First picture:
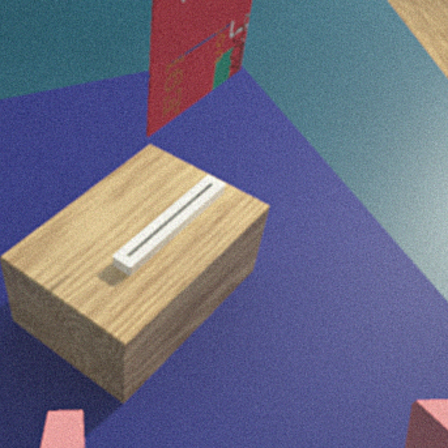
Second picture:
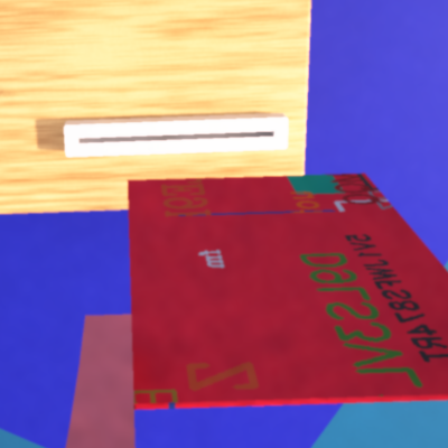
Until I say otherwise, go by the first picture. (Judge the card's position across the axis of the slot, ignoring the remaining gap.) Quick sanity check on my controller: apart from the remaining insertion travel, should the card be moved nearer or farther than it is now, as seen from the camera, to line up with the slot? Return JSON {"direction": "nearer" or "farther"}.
{"direction": "nearer"}
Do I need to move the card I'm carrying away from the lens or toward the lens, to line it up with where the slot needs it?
I need to move it toward the lens.
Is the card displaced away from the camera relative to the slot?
Yes
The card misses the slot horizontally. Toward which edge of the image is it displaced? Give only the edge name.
right
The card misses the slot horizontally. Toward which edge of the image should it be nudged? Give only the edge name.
left
